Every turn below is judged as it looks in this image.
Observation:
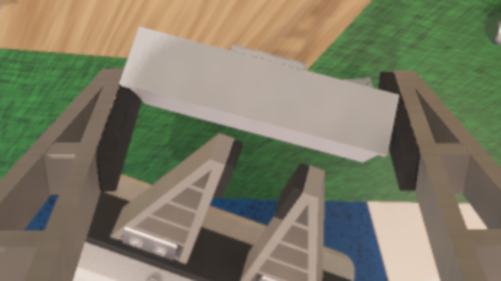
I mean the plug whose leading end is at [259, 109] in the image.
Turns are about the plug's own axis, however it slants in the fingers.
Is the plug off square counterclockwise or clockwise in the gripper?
Clockwise
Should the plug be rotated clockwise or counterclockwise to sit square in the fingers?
Counterclockwise
